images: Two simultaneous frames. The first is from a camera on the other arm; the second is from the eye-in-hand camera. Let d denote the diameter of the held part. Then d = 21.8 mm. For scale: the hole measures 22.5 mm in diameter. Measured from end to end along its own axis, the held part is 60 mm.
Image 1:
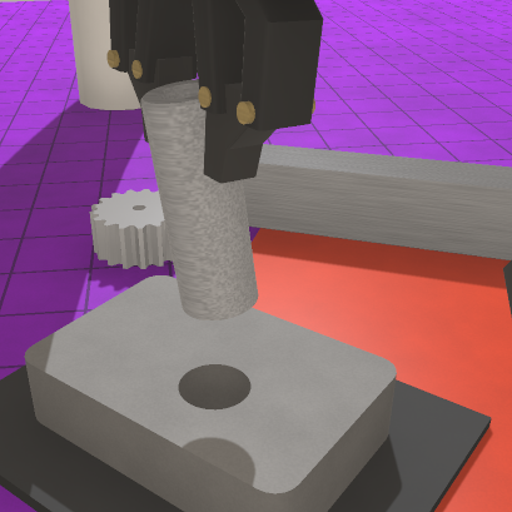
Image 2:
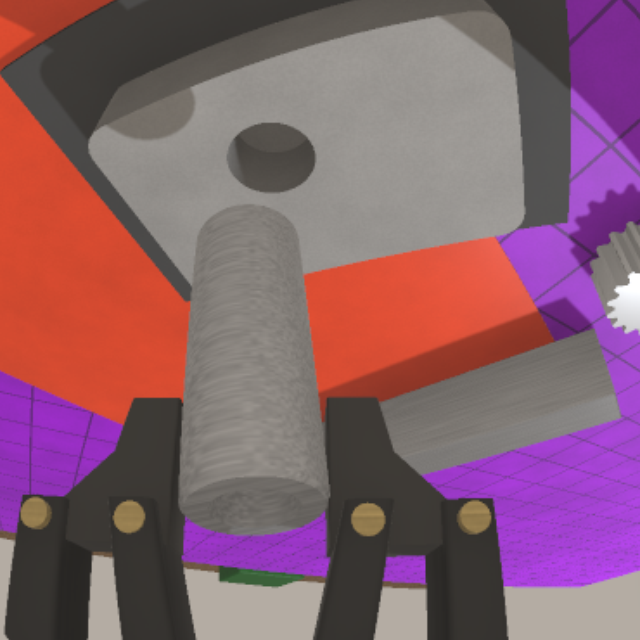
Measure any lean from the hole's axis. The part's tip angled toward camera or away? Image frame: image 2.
away
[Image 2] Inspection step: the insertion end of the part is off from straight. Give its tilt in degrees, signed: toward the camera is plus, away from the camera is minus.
-6.6°
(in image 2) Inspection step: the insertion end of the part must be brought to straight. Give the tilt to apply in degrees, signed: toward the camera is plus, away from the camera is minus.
6.6°
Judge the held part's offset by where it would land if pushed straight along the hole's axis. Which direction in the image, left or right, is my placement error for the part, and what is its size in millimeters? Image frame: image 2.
Left, 3.7 mm
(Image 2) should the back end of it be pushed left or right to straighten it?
left
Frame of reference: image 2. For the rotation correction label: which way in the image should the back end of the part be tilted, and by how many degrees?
Left, 3.7°
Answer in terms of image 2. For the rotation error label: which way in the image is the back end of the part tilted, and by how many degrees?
Right, 3.7°
